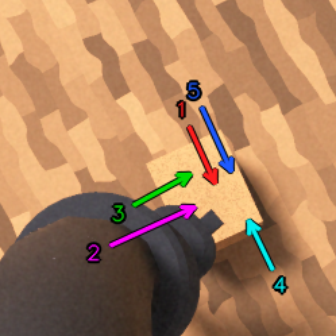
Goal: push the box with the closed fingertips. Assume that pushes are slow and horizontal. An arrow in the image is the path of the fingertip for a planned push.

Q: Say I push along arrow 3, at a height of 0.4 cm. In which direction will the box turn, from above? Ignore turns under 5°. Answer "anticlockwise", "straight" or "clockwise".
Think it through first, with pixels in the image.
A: The push goes from (134, 204) to (189, 174).
In the image, it goes mostly right.
The center of mass is at (207, 199). Projected to the push's height, it's at (210, 205).
The push's line passes above the center of mass.
Pushing right, above the center of mass, turns it clockwise.
Answer: clockwise
